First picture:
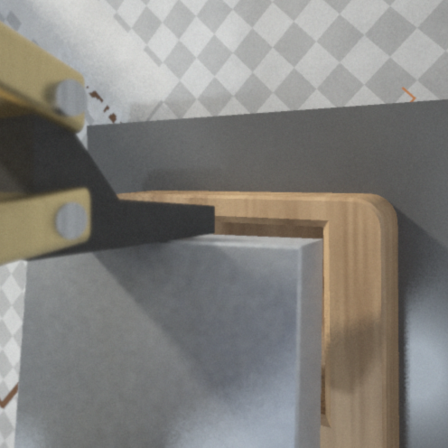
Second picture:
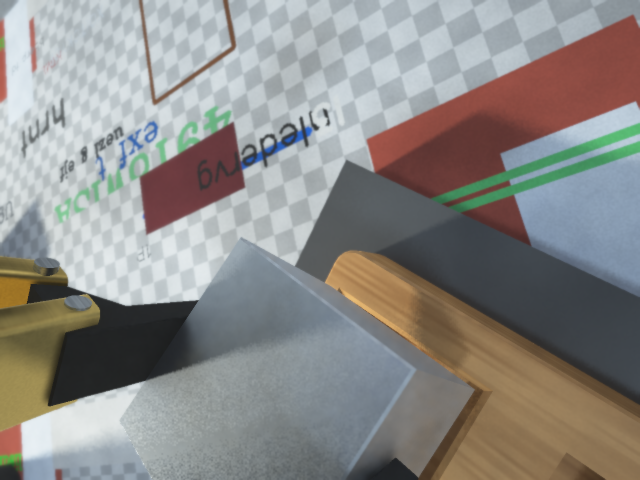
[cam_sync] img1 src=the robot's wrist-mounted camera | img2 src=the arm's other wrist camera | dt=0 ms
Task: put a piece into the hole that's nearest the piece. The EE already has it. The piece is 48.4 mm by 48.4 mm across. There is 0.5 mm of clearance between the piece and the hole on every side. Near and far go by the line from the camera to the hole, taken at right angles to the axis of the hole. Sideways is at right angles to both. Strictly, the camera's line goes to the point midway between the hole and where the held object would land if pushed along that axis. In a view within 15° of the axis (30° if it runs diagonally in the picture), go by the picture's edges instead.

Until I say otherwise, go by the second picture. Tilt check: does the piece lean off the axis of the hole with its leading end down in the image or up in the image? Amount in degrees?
13 deg down
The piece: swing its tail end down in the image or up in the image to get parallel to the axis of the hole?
down
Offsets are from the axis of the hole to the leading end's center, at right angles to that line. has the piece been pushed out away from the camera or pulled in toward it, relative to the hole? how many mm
pulled in toward the camera, 4.8 mm
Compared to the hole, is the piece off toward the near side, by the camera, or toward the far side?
Toward the near side, 4.8 mm.
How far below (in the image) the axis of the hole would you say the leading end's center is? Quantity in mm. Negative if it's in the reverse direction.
-2.7
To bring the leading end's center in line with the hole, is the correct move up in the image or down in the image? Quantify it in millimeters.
2.7 mm down
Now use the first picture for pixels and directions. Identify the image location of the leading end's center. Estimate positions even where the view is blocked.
[219, 335]
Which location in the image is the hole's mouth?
[236, 310]
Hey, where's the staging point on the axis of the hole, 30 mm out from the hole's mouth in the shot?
[176, 346]
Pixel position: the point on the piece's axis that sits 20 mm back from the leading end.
[192, 356]
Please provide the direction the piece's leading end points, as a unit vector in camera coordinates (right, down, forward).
[0.28, 0.10, 0.95]
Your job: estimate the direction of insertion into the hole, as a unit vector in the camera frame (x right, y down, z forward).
[0.49, -0.03, 0.87]
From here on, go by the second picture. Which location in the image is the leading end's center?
[344, 408]
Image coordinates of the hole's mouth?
[366, 408]
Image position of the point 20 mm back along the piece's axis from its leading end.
[303, 405]
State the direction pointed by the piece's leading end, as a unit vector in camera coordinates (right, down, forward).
[0.50, 0.35, 0.79]
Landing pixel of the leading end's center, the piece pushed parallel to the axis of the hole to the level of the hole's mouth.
[375, 393]
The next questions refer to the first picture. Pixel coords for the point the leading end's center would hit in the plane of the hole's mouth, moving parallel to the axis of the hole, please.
[254, 313]
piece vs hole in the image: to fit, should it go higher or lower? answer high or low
high
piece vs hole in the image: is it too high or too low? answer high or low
low
